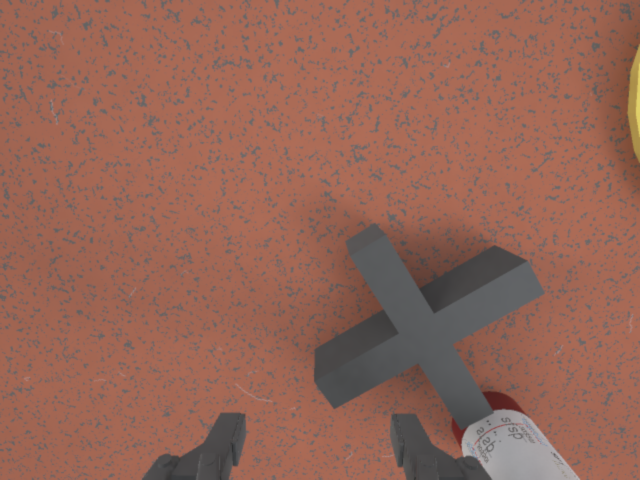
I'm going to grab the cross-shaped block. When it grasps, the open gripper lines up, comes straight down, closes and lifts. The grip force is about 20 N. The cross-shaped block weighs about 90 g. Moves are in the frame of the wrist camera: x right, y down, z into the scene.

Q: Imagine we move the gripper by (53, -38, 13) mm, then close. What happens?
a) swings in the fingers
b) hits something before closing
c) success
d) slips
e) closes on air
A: c
